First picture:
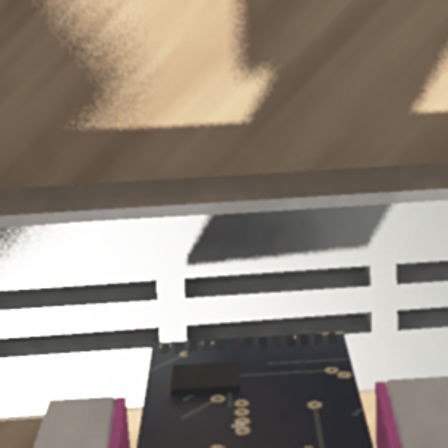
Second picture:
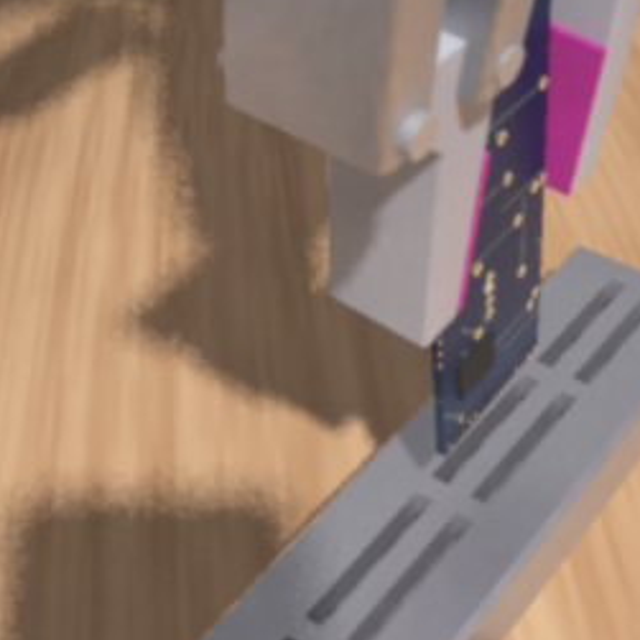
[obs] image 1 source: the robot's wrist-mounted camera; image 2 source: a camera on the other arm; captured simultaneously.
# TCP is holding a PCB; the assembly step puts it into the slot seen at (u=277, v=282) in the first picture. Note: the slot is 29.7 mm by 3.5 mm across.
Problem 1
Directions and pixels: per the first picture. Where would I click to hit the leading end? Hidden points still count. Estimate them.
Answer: (248, 341)
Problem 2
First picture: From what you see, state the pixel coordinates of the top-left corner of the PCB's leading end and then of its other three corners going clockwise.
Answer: (152, 341), (343, 330), (343, 341), (153, 352)
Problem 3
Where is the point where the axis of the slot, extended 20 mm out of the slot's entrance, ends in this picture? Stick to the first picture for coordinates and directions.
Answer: (292, 335)
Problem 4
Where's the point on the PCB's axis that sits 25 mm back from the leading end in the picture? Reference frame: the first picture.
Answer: (252, 429)
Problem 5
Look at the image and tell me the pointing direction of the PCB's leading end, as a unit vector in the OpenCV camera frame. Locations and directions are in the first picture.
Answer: [-0.02, -0.12, 0.99]
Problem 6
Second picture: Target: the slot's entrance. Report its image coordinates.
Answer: (487, 426)
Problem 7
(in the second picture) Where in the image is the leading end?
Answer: (489, 398)
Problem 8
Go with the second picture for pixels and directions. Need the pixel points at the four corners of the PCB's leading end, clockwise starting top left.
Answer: (529, 345), (537, 348), (445, 458), (436, 453)
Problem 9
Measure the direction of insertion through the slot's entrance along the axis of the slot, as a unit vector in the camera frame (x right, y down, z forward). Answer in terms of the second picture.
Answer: [0.00, 0.59, 0.81]
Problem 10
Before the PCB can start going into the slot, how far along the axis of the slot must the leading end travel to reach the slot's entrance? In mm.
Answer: 13.4 mm
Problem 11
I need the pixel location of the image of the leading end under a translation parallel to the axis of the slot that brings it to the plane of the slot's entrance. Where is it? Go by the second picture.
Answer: (486, 455)
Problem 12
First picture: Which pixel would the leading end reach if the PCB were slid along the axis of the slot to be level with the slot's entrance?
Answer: (241, 305)
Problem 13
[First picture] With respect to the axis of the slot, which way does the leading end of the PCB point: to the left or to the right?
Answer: right
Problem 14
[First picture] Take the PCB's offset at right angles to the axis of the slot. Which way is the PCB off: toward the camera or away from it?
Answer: Away from the camera, 2.3 mm.
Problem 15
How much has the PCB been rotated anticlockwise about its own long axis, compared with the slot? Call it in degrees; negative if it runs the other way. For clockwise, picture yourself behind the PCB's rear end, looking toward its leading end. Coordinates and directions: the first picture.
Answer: 1
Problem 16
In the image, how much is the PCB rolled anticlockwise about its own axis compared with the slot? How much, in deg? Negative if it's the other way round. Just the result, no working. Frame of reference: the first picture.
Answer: 1
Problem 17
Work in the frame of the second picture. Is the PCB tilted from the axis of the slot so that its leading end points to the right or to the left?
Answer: right
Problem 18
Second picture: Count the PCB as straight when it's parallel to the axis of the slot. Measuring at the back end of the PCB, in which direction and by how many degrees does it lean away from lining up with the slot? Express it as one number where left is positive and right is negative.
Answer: +2°
